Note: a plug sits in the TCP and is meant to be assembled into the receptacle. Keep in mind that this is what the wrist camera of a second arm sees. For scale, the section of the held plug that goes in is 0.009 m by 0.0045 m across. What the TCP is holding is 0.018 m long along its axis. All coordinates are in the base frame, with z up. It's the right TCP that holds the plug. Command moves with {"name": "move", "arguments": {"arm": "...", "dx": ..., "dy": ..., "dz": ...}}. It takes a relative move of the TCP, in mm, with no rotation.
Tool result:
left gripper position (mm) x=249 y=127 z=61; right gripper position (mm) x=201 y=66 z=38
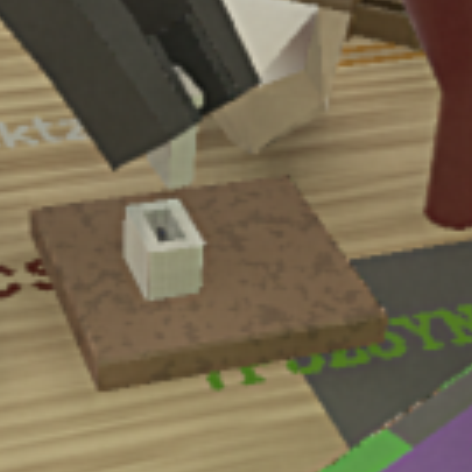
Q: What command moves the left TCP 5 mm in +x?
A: {"name": "move", "arguments": {"arm": "left", "dx": 5, "dy": 0, "dz": 0}}
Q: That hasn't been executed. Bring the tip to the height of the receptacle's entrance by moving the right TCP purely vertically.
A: {"name": "move", "arguments": {"arm": "right", "dx": 0, "dy": 0, "dz": -9}}
